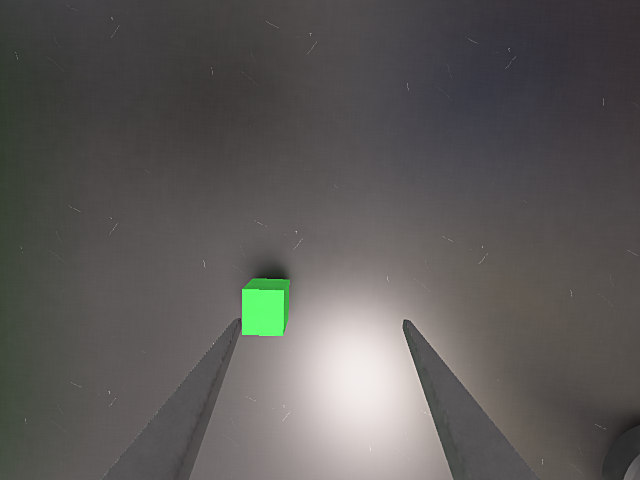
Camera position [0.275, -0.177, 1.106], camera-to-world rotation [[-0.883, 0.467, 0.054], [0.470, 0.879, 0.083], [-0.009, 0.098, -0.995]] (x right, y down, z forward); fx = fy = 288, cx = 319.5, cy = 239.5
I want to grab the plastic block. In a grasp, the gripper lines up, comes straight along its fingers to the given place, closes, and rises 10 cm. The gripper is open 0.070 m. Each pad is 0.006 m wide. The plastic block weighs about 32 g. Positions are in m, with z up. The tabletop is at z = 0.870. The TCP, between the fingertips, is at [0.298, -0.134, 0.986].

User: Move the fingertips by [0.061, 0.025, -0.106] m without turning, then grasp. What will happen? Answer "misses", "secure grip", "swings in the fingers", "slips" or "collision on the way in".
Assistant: misses
